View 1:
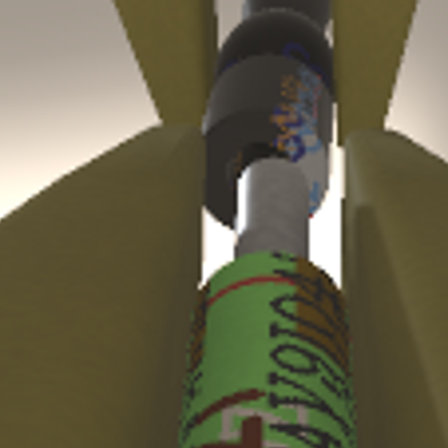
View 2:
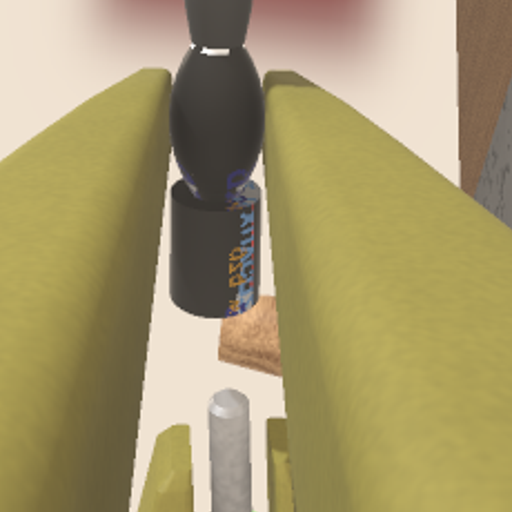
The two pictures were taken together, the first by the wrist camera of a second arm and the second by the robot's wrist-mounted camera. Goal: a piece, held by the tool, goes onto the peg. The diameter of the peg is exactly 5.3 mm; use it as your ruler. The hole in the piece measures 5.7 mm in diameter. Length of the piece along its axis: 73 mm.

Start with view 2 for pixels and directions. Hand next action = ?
Swing the piece's rear end 2 degrees left and 2 degrees closer to the camera, pivoting on its leading end. Shift the piece 1.3 mm right and 4.5 mm closer to the camera. Then guide it straight on.

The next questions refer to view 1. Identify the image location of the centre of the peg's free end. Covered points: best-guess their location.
[273, 185]

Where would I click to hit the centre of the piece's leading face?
[260, 174]

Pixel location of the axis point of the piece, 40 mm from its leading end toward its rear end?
[283, 27]

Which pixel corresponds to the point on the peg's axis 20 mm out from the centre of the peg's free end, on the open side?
[275, 86]

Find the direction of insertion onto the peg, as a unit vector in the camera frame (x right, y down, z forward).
[0.00, 0.27, -0.96]

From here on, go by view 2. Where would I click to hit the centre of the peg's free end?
[228, 398]

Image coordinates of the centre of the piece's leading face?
[214, 294]

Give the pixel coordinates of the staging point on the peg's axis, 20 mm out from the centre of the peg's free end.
[224, 254]

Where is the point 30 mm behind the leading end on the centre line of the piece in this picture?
[217, 70]

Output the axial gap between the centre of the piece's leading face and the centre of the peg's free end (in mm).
11.7 mm

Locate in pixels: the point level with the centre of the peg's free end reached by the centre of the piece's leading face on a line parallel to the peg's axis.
[217, 375]

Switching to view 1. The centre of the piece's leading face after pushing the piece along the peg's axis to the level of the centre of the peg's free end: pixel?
[258, 239]

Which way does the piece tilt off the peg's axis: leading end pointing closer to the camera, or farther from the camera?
closer

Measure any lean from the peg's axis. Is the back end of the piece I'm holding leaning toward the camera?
No.
